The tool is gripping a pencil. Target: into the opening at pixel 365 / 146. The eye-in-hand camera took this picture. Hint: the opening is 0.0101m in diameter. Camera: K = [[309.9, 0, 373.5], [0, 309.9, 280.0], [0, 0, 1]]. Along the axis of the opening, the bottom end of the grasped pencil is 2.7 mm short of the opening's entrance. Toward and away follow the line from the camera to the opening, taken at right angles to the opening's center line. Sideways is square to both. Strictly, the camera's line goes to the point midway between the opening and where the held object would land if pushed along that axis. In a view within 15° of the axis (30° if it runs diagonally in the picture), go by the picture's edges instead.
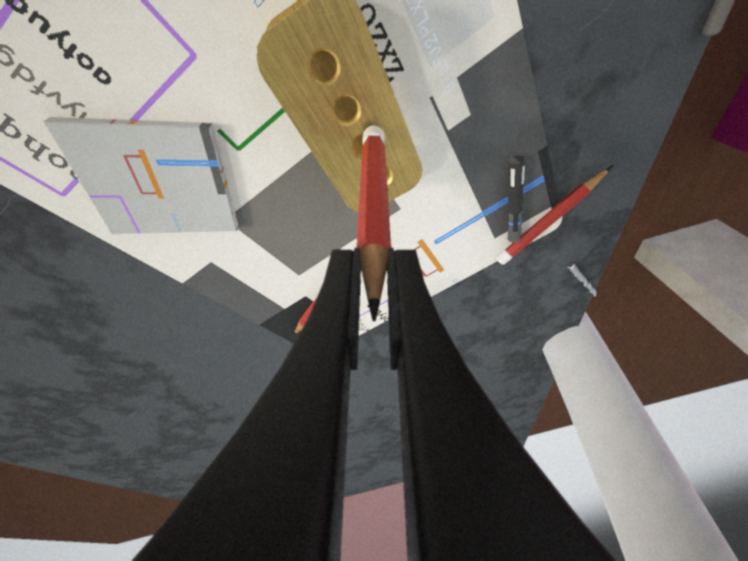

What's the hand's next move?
Swing the pencil's back end 9 deg to the right and 4 deg further from the camera, pivoting on its leading end. Shift the pencil 5 mm to the left and 4 mm further from the camera. Then push it straight in.
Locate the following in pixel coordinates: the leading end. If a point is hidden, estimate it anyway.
[373, 136]
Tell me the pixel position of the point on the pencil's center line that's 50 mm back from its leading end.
[373, 195]
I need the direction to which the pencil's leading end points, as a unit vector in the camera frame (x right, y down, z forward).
[0.00, -0.71, 0.71]
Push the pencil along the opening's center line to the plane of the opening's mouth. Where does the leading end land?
[372, 133]
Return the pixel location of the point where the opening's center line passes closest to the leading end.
[365, 149]
